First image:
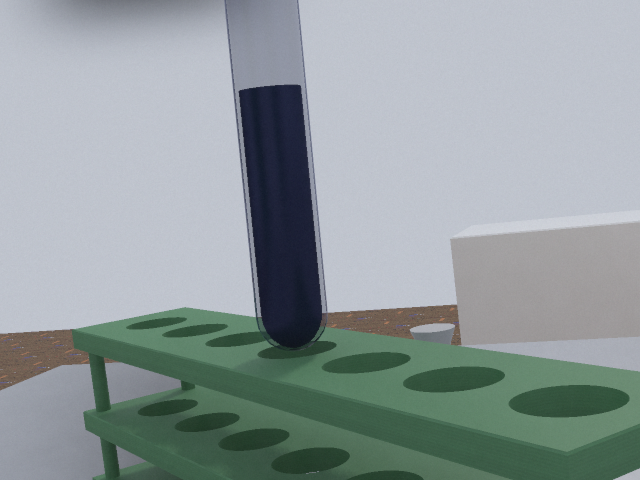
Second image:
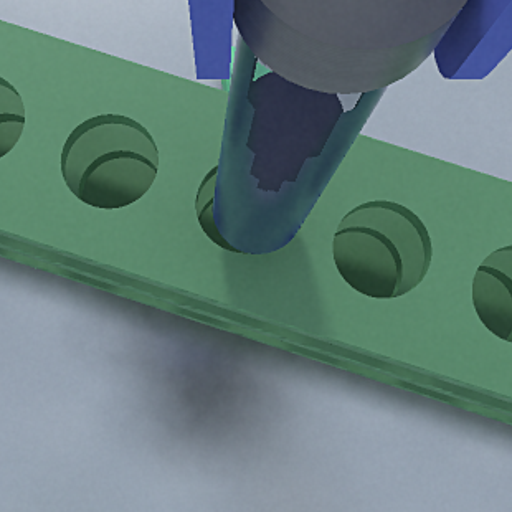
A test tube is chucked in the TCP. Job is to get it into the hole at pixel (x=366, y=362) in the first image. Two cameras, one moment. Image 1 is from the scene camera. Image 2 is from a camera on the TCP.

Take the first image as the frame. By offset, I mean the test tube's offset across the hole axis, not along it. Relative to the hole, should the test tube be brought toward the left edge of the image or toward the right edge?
It should be brought toward the right edge.
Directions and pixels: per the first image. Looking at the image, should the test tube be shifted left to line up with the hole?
No
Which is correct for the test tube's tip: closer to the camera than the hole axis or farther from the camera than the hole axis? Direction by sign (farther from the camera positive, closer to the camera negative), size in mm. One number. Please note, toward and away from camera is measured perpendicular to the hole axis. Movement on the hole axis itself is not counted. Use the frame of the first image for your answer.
21.4
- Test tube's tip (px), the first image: x=295, y=349
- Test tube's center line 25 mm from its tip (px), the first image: x=285, y=250
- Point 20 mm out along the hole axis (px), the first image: x=355, y=275
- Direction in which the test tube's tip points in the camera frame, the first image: [0.09, 0.99, 0.08]
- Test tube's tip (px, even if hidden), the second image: x=254, y=218
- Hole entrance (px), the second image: x=382, y=249
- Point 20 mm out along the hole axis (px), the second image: x=402, y=231
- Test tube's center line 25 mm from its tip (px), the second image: x=265, y=189
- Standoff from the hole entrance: 0.7 mm
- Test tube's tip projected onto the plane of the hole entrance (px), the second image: x=254, y=218
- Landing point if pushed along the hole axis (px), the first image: x=295, y=352
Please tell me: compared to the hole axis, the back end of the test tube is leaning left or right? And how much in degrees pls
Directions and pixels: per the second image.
1° right
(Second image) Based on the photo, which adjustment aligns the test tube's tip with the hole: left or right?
Right
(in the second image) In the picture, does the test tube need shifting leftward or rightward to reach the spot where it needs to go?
It needs shifting rightward.
